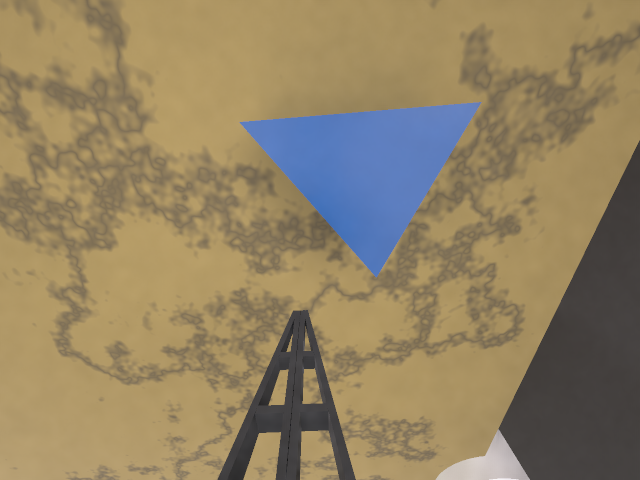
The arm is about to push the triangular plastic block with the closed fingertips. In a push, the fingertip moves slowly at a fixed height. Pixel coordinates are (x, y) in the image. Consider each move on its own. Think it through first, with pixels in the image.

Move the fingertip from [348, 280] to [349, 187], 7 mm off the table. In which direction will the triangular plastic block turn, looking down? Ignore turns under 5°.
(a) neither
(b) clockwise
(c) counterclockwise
Center of mass: [357, 169]
Looking along the push, its line passes 1 mm left of the center of mass.
The fingertip meets that side 52° from head-on, so it slides along it, and the force ends up right of the center of mass.
That turns it counterclockwise.
Answer: c

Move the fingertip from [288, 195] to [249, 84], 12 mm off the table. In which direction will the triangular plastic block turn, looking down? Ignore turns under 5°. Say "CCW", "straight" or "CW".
Center of mass: [357, 169]
Looking along the push, its line passes 33 mm left of the center of mass.
Pushing on the left turns it clockwise.
Answer: CW

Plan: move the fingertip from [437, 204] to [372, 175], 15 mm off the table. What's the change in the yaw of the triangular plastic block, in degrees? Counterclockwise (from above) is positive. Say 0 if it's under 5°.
Center of mass: [357, 169]
The line of the push goes through the center of mass.
That leaves almost no lever to turn it.
Answer: 0

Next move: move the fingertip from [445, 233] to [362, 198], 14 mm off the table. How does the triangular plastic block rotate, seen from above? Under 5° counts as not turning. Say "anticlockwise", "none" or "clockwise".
Center of mass: [357, 169]
Looking along the push, its line passes 11 mm left of the center of mass.
Pushing on the left turns it clockwise.
Answer: clockwise

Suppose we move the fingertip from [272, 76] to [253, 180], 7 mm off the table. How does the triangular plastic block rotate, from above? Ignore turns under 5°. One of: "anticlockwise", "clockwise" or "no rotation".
Center of mass: [357, 169]
Looking along the push, its line passes 44 mm right of the center of mass.
Pushing on the right turns it counterclockwise.
Answer: anticlockwise
